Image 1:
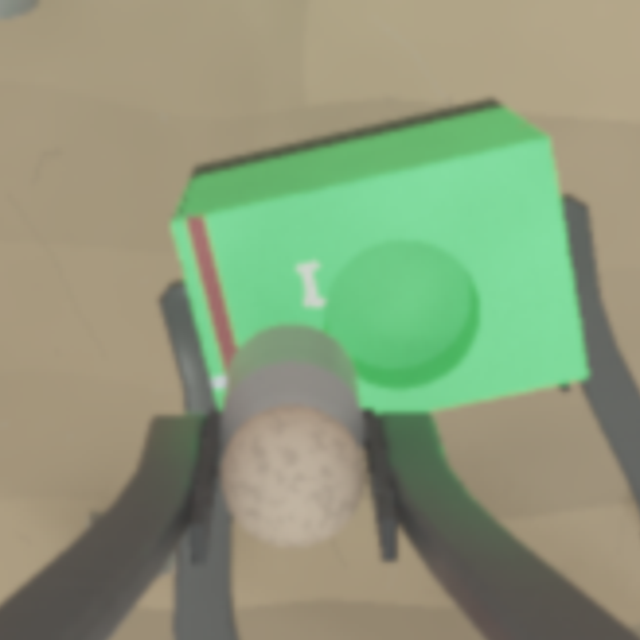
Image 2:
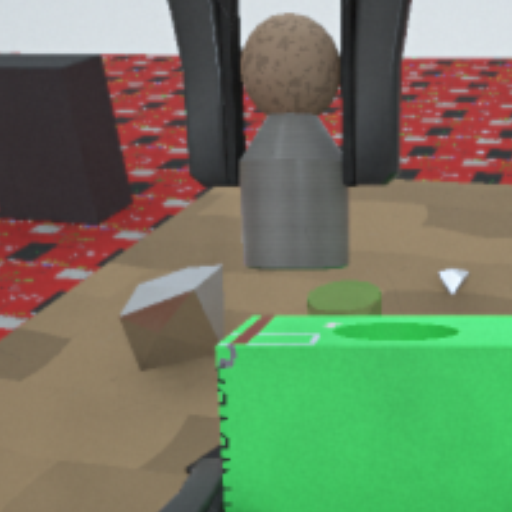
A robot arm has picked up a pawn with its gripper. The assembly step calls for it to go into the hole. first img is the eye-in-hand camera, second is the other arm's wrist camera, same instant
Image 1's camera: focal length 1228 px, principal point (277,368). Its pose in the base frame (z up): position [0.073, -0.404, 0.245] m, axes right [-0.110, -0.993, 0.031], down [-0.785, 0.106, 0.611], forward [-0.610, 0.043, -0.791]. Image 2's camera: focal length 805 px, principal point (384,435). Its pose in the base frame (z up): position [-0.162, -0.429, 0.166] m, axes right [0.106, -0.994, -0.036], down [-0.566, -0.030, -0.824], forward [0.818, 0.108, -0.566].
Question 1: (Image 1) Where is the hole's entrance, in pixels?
(401,316)
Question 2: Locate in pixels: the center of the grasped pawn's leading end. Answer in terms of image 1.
(291,384)
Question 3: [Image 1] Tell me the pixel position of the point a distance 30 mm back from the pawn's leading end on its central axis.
(292,470)
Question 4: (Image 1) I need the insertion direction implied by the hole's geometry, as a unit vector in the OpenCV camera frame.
[0.01, -0.32, 0.95]
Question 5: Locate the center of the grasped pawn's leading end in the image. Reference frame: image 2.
(297,266)
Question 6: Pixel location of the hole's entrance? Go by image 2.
(396,331)
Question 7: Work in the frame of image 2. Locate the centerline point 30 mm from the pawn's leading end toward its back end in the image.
(291,80)
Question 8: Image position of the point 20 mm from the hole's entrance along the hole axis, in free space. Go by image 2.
(396,216)
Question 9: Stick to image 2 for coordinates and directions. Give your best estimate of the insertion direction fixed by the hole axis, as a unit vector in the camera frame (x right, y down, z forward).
[0.00, 0.96, 0.27]
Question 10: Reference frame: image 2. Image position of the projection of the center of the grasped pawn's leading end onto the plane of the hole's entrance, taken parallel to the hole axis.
(299,333)
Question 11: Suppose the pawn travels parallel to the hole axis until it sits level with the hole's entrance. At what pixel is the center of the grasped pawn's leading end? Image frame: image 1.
(291,358)
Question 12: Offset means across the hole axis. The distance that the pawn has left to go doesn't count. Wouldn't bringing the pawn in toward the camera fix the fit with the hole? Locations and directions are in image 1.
Yes
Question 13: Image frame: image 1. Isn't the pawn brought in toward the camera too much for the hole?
No
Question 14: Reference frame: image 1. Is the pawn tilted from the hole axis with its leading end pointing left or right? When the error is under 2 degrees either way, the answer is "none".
none
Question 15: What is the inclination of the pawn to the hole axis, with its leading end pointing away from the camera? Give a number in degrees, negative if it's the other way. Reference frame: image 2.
0
